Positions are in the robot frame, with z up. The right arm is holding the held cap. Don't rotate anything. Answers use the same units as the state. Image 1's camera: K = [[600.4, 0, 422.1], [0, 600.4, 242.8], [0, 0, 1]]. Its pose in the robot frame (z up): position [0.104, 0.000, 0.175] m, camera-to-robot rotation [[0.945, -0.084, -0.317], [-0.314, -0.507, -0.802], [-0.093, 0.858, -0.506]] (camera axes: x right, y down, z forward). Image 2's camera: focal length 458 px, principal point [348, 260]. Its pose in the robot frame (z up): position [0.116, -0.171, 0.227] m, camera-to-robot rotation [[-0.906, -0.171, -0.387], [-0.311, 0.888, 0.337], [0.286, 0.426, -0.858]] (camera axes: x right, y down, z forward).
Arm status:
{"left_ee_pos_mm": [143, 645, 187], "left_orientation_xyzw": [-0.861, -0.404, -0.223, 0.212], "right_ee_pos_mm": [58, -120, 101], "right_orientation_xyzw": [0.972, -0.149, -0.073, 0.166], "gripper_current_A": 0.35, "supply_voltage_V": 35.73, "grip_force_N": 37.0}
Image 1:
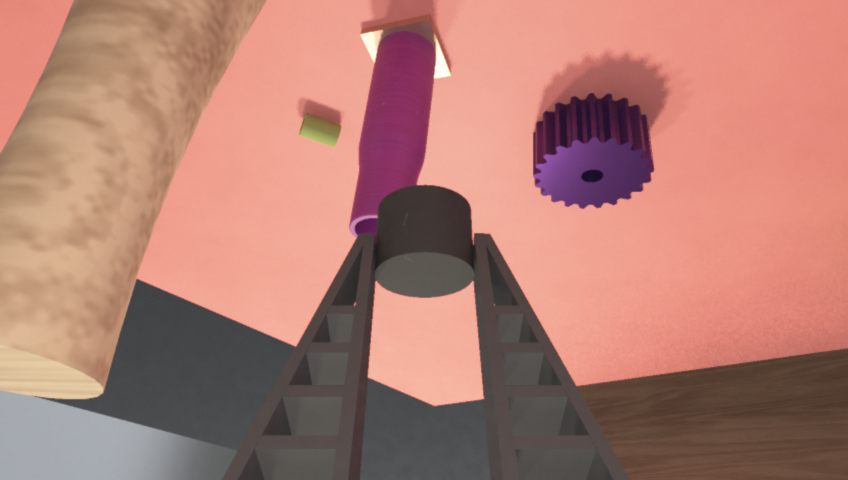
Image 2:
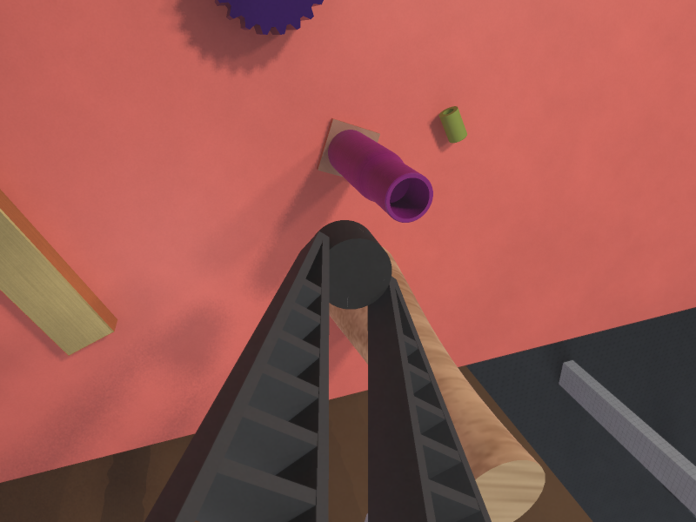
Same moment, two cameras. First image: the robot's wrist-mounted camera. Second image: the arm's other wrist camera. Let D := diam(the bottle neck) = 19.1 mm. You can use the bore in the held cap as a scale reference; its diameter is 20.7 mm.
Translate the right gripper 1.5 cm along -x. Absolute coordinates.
[43, -120, 101]
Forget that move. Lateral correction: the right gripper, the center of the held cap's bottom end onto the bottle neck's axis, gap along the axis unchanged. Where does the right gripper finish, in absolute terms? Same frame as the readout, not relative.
[35, -142, 101]
